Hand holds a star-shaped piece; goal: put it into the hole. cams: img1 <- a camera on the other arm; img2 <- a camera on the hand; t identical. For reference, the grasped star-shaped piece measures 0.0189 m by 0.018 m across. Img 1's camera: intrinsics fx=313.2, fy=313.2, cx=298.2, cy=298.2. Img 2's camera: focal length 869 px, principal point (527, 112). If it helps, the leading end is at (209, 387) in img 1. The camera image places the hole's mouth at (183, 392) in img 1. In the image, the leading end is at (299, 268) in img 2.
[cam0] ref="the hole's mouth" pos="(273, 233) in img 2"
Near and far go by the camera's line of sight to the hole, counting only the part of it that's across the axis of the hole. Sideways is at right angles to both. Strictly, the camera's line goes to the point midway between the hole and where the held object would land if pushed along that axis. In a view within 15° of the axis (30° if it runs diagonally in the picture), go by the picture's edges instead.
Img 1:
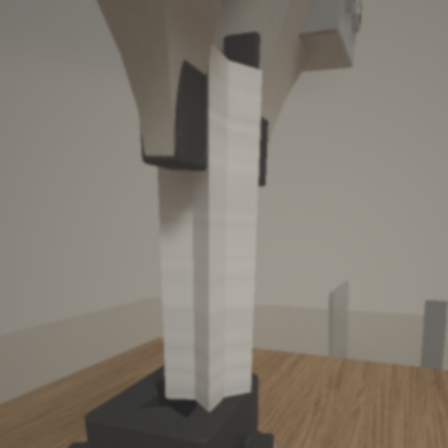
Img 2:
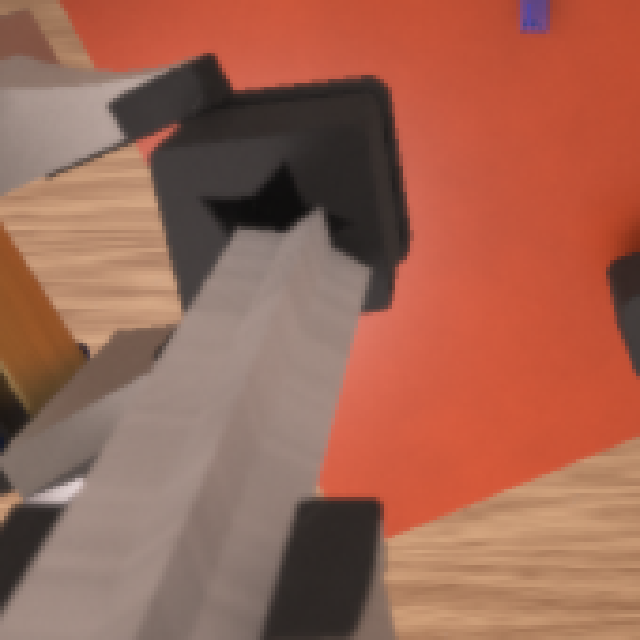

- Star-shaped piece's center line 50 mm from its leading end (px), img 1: (210, 166)
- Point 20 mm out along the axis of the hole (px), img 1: (180, 310)
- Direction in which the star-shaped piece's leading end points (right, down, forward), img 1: [-0.07, 0.97, 0.24]
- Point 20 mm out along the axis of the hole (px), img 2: (238, 301)
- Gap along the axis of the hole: 1 mm
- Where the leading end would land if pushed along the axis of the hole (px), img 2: (300, 266)
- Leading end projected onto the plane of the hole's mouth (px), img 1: (209, 390)
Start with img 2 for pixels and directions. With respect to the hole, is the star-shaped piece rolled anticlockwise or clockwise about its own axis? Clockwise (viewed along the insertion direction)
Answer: Clockwise
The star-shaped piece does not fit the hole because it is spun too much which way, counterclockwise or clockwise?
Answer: clockwise
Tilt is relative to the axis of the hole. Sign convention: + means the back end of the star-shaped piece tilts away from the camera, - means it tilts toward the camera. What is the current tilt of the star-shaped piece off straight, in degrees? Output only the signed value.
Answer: +3
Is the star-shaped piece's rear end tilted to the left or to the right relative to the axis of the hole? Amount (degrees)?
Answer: 0 degrees
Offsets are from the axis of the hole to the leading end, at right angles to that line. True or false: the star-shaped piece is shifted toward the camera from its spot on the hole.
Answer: False
